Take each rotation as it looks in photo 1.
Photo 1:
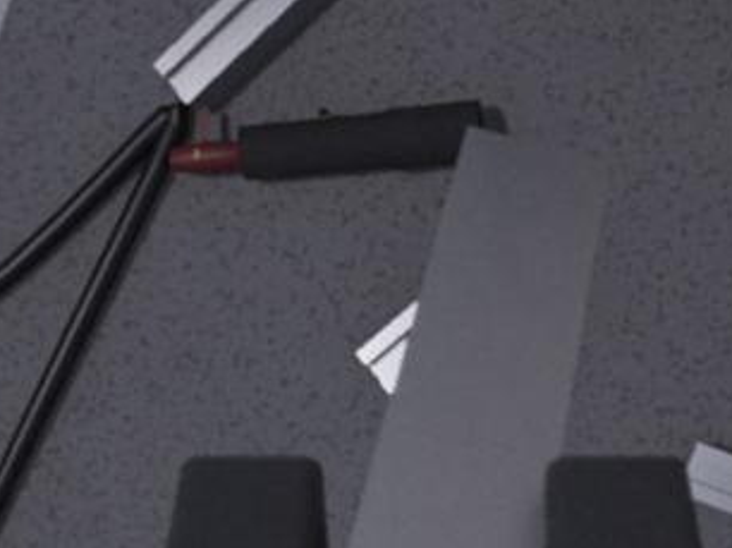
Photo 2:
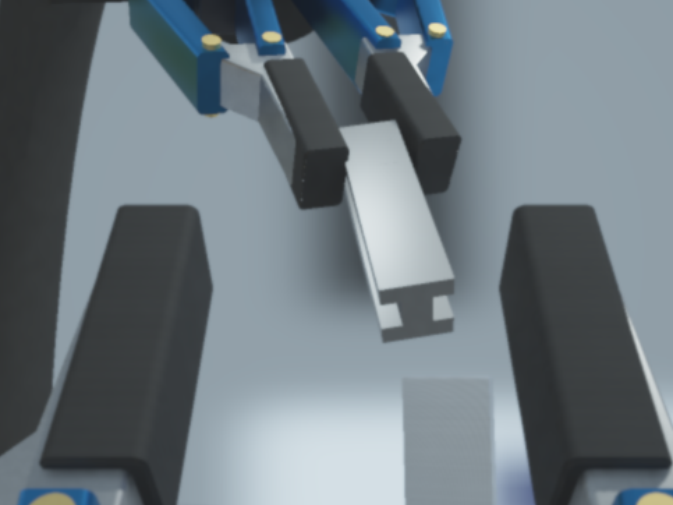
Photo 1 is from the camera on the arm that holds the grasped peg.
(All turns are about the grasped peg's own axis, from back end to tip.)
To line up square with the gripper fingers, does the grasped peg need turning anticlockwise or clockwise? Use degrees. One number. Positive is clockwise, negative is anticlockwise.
-9
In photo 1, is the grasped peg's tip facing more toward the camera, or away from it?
Away
